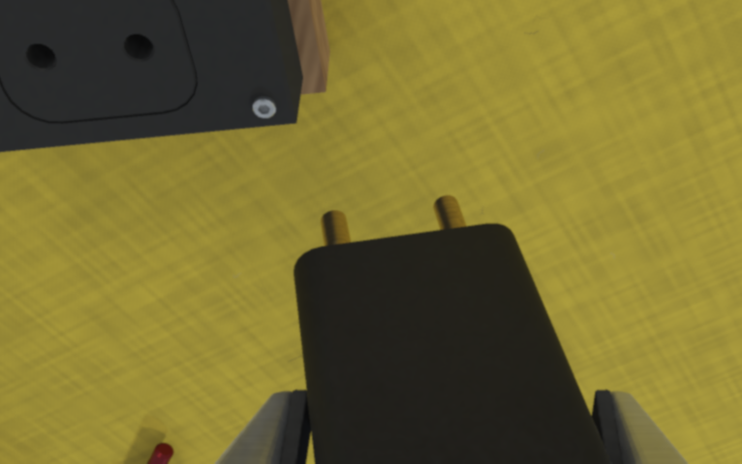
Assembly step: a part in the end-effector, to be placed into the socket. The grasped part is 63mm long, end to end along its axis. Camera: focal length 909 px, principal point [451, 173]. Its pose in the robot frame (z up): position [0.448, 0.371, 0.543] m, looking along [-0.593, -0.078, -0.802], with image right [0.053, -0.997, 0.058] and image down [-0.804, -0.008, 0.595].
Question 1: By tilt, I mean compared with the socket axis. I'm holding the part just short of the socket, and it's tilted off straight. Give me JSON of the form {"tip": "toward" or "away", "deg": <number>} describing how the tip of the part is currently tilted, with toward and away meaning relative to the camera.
{"tip": "away", "deg": 4}
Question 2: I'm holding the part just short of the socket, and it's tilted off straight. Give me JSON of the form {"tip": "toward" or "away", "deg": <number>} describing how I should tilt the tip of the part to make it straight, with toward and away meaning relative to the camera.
{"tip": "toward", "deg": 4}
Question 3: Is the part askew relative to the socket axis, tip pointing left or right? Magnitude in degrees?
Left, 8°
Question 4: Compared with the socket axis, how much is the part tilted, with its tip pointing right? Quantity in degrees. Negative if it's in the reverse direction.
-8
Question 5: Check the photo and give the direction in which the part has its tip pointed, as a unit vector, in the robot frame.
[-0.02, 0.15, -0.99]
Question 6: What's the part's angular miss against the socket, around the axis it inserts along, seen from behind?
4 degrees clockwise
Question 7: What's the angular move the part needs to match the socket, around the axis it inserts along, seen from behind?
4 degrees counterclockwise
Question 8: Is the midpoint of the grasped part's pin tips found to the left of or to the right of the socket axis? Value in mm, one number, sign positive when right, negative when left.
57.6
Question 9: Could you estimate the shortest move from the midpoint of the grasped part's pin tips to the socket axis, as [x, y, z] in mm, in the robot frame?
[7.2, 57.9, 0.0]
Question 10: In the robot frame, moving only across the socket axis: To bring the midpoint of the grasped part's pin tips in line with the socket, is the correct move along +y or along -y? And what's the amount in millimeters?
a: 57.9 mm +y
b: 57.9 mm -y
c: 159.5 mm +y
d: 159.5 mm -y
a
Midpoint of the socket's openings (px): [89, 52]
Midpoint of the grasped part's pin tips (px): [389, 211]
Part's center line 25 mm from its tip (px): [416, 314]
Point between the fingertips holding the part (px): [451, 404]
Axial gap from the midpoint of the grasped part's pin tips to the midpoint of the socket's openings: 39.5 mm
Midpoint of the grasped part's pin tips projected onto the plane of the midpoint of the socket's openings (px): [389, 88]
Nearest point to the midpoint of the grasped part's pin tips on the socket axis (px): [23, 174]
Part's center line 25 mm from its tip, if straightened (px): [390, 318]
